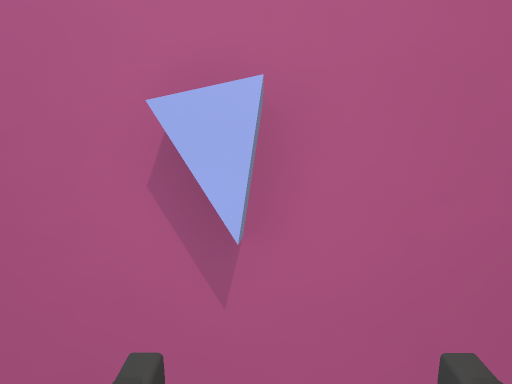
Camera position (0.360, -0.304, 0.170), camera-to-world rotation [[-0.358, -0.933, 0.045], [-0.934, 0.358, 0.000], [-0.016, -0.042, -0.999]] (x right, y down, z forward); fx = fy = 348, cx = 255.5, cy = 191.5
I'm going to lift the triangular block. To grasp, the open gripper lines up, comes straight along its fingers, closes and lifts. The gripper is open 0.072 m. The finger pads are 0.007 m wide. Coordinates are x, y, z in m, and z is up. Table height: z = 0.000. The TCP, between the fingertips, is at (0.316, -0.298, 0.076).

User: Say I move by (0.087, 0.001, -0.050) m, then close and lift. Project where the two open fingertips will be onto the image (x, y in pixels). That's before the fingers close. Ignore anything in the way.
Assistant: (123, 116) and (294, 114)

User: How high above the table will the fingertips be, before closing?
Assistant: 0.025 m

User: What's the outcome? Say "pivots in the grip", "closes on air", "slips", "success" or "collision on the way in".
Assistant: success
